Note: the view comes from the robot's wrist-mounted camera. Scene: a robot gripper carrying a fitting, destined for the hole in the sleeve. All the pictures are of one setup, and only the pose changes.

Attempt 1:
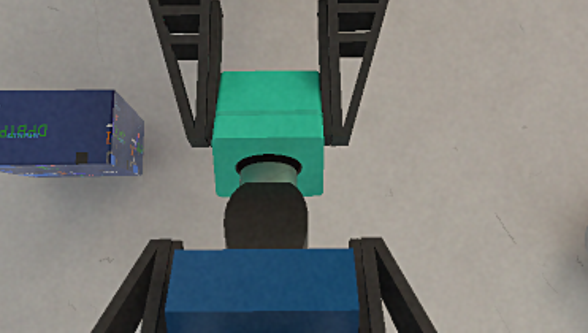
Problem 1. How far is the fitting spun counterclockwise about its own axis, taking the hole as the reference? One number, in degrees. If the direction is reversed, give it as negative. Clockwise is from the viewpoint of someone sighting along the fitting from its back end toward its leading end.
0

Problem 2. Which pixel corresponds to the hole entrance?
(268, 167)

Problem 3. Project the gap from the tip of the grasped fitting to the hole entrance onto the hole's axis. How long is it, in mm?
1 mm

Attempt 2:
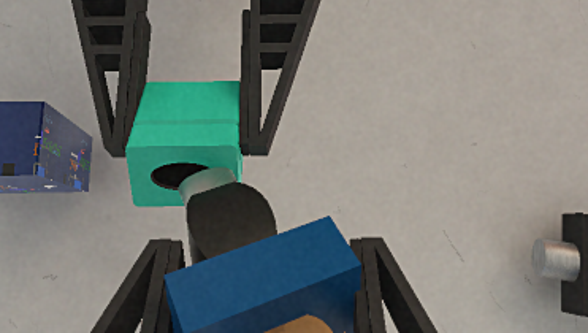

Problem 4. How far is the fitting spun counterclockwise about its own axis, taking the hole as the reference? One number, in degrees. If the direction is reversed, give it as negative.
0

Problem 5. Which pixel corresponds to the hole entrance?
(183, 176)

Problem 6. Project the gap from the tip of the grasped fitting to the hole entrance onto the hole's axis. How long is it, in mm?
2 mm

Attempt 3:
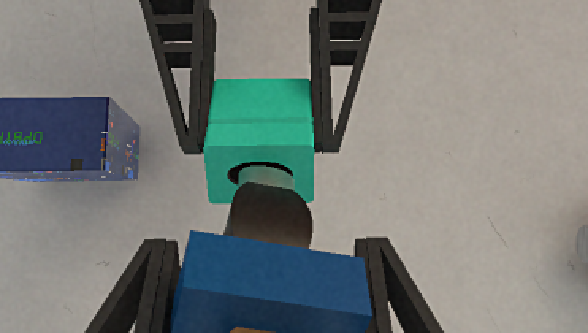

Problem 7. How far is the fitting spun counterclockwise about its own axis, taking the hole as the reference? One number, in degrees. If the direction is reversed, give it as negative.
-14

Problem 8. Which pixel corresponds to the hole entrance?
(260, 175)

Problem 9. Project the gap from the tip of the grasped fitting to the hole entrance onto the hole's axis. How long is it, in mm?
2 mm

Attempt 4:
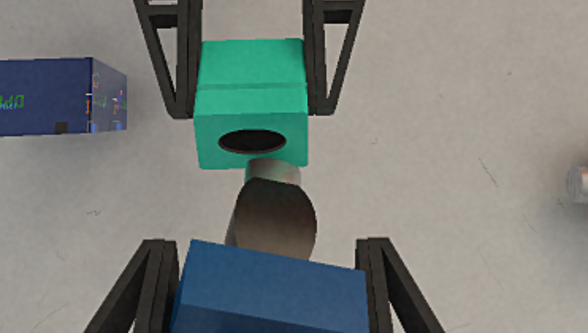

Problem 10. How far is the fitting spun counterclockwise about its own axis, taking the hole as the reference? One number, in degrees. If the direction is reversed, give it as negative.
-15

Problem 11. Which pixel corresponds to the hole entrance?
(252, 141)

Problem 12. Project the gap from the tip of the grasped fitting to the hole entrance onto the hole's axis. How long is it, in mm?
2 mm

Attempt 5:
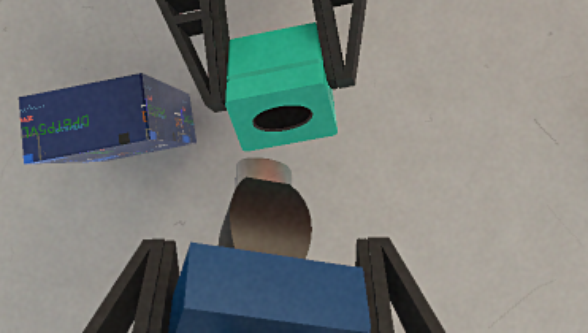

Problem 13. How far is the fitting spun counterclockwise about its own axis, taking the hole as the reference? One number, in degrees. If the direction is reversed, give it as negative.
-29

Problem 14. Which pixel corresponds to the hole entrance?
(282, 118)

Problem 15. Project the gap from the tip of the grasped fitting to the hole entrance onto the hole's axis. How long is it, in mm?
16 mm

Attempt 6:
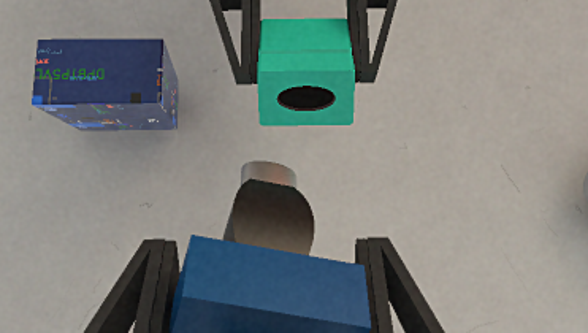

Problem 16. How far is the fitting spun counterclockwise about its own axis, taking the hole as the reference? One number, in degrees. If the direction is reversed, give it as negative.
-15

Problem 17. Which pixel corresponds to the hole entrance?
(306, 98)

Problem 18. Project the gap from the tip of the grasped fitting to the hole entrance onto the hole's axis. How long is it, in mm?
25 mm
